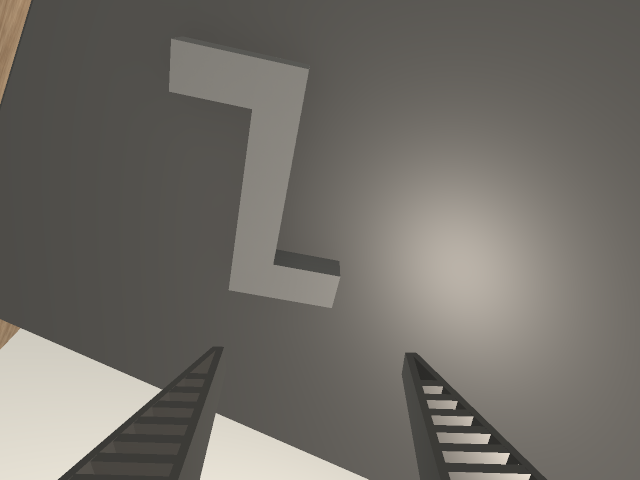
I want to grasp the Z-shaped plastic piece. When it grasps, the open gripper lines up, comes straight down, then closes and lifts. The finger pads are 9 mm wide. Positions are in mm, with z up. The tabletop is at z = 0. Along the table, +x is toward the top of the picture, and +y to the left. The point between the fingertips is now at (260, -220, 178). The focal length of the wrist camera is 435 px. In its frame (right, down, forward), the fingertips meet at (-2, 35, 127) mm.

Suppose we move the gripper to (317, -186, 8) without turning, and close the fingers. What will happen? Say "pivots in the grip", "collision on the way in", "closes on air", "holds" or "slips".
collision on the way in

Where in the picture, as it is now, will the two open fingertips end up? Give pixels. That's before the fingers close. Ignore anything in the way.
(217, 72) and (307, 75)

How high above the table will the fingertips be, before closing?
8 mm

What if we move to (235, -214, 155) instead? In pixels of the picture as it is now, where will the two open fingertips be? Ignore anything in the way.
(229, 363) and (371, 368)

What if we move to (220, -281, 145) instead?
(404, 375) and (534, 378)
